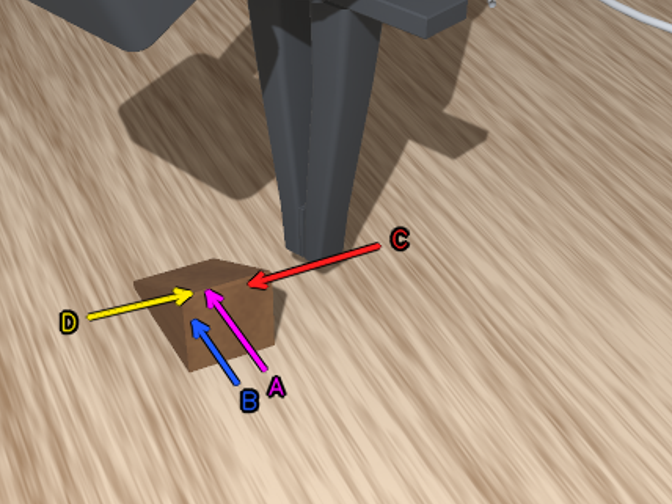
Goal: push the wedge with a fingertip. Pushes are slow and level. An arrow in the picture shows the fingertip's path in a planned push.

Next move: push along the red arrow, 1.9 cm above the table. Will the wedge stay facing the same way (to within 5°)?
No
